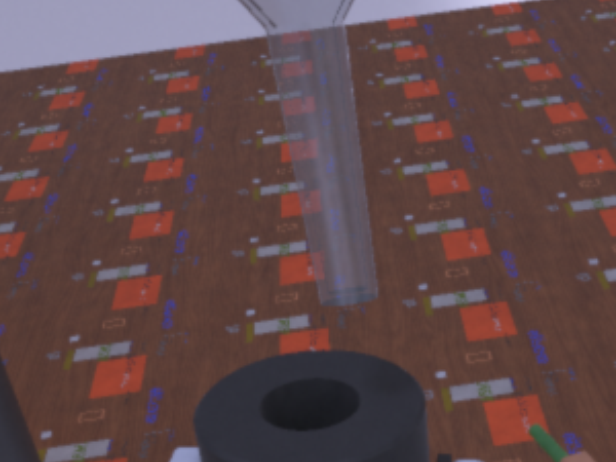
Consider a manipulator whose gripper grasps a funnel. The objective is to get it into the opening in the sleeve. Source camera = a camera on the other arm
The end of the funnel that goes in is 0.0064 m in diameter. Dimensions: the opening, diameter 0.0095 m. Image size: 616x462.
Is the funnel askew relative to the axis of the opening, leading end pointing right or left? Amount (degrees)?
3° right
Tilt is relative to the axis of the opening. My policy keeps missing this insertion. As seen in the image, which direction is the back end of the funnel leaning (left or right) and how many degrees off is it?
Left, 3 degrees
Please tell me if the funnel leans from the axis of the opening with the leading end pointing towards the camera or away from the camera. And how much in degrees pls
16° towards
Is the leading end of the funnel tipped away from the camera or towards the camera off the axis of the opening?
Towards
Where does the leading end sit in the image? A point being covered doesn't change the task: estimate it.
(349, 299)
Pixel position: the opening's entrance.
(310, 403)
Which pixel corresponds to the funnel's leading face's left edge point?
(320, 304)
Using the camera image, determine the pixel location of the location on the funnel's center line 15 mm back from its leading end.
(320, 121)
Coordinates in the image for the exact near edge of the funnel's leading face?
(350, 304)
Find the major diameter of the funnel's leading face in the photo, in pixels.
58
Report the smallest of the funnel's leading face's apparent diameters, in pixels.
10
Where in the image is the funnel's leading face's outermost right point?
(378, 295)
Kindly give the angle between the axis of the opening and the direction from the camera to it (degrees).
59
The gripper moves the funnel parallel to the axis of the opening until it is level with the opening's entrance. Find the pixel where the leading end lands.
(360, 401)
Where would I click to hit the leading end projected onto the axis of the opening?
(296, 302)
